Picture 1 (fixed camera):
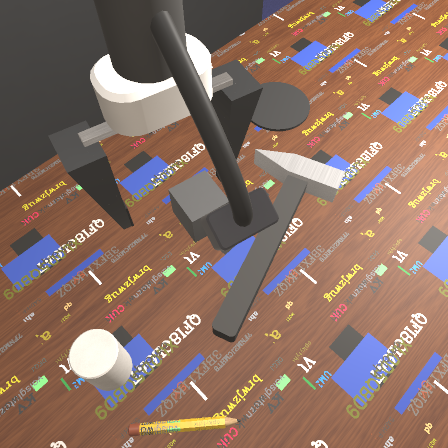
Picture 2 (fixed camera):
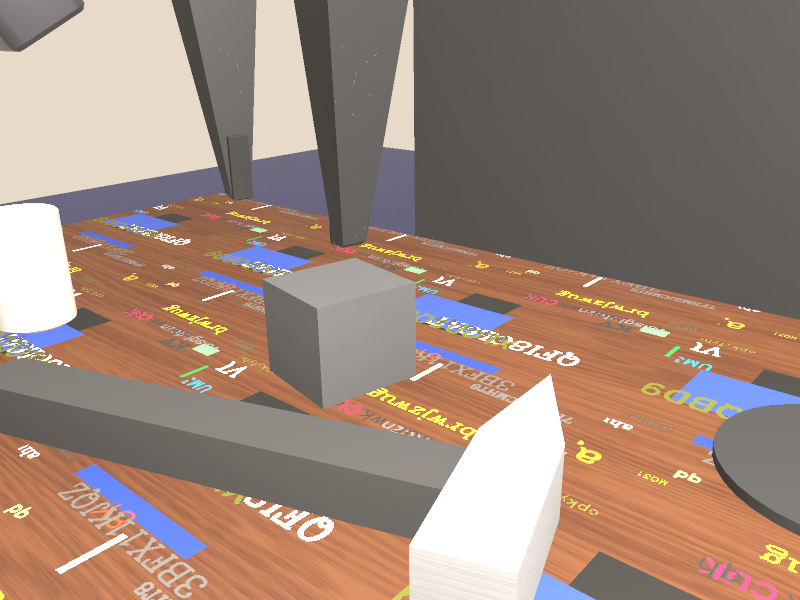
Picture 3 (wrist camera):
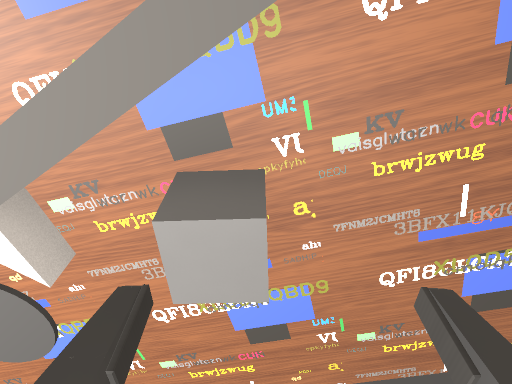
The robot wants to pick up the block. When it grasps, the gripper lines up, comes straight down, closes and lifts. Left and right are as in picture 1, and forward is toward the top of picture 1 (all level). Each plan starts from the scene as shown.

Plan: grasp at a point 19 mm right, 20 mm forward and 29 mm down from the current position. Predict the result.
It's held firmly, and lifts cleanly.

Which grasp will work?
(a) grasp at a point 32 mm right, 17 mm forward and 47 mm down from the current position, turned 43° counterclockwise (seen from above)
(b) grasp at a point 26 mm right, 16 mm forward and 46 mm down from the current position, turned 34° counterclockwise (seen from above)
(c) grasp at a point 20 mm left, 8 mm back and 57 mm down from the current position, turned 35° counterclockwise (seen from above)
(b)

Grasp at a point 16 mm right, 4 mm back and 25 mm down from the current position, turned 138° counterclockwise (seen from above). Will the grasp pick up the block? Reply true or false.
false

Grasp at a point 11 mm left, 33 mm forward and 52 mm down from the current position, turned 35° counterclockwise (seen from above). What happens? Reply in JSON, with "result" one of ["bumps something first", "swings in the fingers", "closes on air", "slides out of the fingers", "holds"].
{"result": "slides out of the fingers"}

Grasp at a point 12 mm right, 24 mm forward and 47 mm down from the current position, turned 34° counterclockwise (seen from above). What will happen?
It's held firmly, and lifts cleanly.

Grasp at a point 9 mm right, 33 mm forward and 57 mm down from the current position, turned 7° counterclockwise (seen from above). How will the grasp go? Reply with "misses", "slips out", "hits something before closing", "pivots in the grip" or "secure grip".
secure grip

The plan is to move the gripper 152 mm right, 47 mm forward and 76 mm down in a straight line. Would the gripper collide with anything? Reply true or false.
true

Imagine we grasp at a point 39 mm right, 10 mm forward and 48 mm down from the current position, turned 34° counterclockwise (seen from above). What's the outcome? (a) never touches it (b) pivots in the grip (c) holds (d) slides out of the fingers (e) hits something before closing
d

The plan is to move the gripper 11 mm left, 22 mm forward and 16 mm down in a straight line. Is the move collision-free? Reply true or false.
true

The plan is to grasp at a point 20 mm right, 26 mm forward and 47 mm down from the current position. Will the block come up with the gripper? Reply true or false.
true

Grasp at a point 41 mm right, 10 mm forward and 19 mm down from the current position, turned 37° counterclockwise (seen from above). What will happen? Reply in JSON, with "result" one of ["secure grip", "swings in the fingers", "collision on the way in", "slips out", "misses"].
{"result": "misses"}

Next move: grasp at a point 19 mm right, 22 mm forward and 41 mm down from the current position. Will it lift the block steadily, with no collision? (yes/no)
yes
